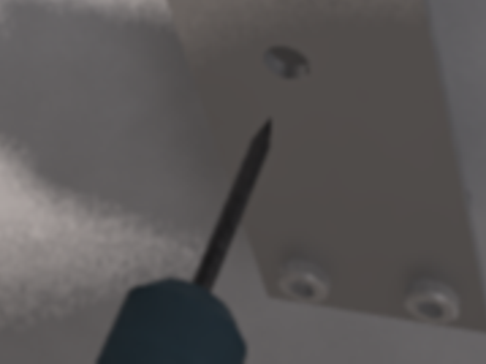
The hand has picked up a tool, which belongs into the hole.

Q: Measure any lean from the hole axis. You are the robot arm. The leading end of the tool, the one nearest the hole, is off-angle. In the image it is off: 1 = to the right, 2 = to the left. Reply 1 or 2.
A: 1

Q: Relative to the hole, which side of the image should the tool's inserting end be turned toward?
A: Left

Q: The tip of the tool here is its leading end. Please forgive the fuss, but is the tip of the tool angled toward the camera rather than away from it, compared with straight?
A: Yes
